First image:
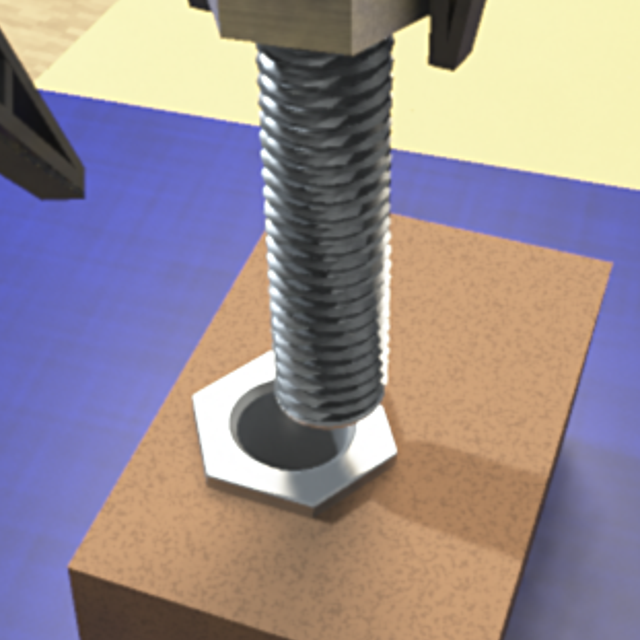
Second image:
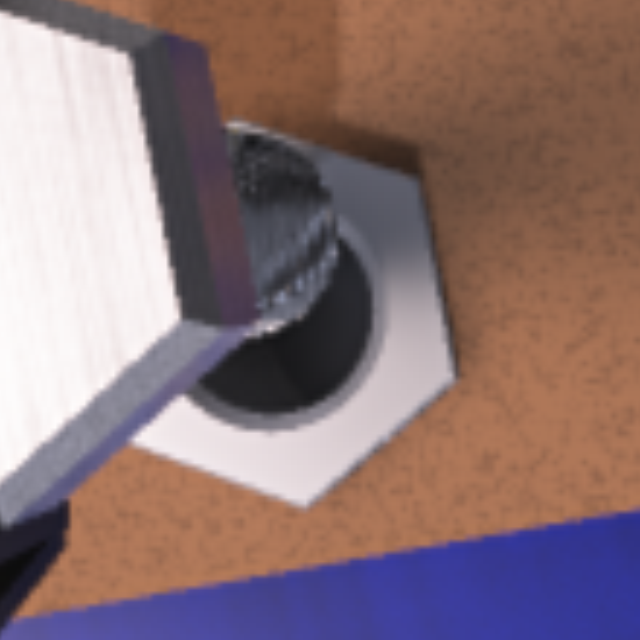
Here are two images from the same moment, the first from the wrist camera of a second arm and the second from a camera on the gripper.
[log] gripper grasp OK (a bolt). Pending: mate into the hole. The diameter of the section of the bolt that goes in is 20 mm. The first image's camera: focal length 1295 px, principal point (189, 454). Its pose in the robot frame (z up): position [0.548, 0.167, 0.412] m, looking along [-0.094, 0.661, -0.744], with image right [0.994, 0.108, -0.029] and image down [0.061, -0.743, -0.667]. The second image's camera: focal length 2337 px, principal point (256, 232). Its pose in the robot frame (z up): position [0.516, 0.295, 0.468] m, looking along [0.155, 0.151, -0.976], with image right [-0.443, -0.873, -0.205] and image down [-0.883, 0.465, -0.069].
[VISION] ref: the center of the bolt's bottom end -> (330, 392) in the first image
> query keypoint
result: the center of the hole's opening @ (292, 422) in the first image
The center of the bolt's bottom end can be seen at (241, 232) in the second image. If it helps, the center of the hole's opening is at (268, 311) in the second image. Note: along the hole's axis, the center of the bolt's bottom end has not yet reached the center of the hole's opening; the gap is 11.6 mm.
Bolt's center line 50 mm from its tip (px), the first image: (326, 151)
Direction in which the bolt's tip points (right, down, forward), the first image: [0.09, 0.69, 0.72]
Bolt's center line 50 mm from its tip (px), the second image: (107, 233)
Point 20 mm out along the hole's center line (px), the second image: (225, 303)
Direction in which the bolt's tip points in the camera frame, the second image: [0.20, 0.00, 0.98]
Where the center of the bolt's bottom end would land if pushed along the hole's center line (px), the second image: (266, 240)
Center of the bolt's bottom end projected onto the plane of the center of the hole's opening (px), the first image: (327, 436)
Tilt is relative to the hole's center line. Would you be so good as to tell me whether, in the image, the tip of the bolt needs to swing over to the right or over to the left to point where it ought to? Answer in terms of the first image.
It needs to swing 4° over to the left.
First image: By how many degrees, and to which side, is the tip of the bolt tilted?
4° to the right
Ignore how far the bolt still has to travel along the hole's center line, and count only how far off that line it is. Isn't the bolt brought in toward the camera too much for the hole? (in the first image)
Yes
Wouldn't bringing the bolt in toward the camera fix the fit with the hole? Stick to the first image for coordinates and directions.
No
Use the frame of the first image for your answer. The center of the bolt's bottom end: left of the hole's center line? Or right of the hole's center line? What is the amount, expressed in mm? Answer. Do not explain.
Right, 6.5 mm
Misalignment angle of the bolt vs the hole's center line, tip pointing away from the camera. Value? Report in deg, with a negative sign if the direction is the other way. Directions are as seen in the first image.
-1
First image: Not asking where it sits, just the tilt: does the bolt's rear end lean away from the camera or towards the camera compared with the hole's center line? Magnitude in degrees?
Away, 1°
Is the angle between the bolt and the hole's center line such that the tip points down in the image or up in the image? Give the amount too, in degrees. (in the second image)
Up, 4°
